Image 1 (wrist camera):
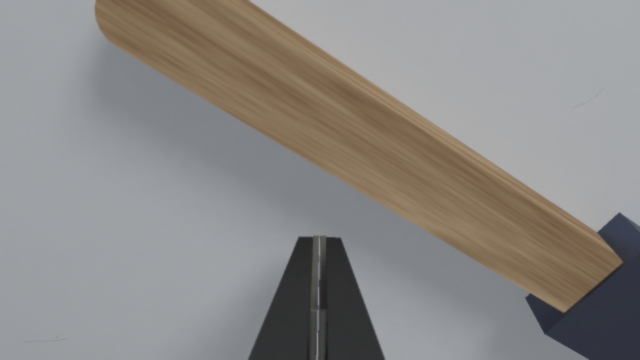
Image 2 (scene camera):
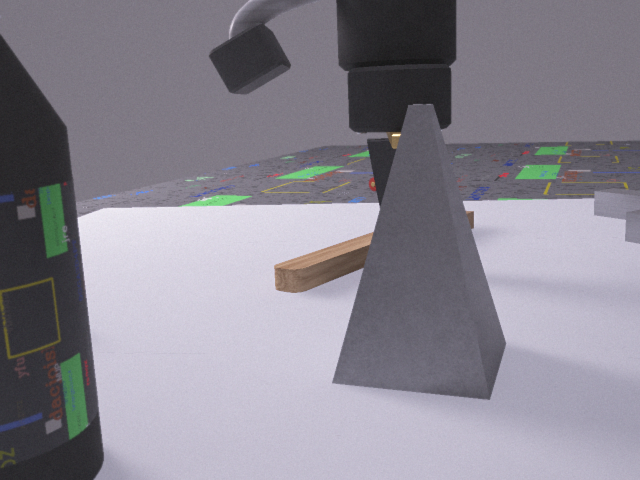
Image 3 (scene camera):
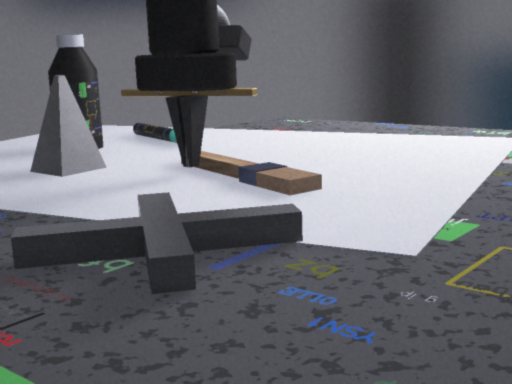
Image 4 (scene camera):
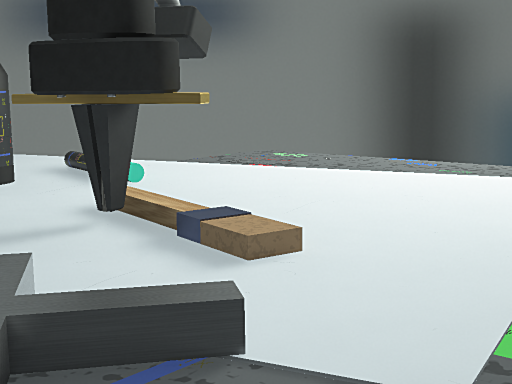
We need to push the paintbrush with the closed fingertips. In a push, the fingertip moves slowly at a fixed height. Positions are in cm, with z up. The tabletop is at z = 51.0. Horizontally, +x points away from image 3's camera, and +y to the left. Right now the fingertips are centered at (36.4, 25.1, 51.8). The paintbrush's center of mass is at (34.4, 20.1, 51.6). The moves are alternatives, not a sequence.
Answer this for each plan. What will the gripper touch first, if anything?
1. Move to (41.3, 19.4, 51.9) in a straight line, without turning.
The paintbrush
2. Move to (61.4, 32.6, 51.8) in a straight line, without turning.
The paintbrush
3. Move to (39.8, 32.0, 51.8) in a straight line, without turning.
The steel pyramid
